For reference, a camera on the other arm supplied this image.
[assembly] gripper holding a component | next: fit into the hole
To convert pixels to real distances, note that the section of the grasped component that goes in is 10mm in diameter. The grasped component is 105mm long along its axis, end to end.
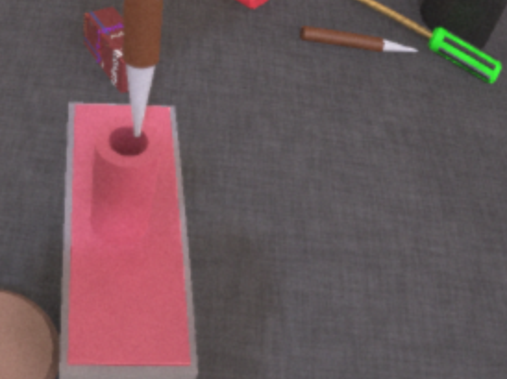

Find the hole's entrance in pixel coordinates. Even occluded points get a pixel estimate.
(128, 141)
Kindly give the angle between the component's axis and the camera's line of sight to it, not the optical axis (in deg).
48°
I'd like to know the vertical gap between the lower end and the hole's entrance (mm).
2 mm
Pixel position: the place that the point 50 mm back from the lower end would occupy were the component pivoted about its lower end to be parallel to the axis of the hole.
(150, 26)
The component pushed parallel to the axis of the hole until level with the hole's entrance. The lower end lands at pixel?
(136, 138)
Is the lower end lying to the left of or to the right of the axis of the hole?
Right
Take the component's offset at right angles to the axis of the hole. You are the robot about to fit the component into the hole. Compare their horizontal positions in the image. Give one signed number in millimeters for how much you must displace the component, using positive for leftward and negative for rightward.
+3 mm
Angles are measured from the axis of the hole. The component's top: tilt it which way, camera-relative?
Toward the camera.
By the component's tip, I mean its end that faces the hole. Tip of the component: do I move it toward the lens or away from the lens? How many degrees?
Away from the lens, 6°
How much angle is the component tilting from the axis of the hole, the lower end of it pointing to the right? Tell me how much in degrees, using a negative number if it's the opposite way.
+3
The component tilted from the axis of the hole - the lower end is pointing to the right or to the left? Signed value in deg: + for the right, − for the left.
+3
